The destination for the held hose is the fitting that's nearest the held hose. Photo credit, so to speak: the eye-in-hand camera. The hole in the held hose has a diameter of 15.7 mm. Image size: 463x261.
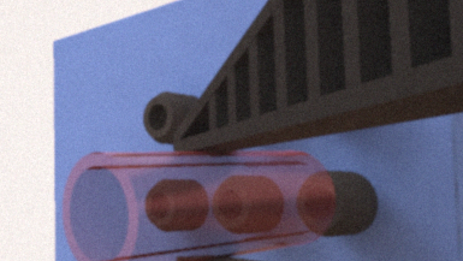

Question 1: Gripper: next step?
Tilt the held hose's tail end 3 degrees toward the top of the picture and 3 degrees to the near side, pivoting on its leading end. Move the held hose 1.4 mm toward the bottom of the picture and 1.3 mm to the far side. Then slide it straight on.
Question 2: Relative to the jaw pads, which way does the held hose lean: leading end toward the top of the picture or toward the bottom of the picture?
Up
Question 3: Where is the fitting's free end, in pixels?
[319, 203]
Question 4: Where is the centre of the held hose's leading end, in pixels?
[294, 197]
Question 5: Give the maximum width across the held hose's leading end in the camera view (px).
95
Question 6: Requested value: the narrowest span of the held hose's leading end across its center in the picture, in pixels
78
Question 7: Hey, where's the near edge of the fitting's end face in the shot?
[343, 203]
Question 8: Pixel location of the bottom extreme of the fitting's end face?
[320, 230]
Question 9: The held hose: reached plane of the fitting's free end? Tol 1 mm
No
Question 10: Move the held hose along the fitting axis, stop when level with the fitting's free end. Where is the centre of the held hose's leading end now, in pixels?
[323, 197]
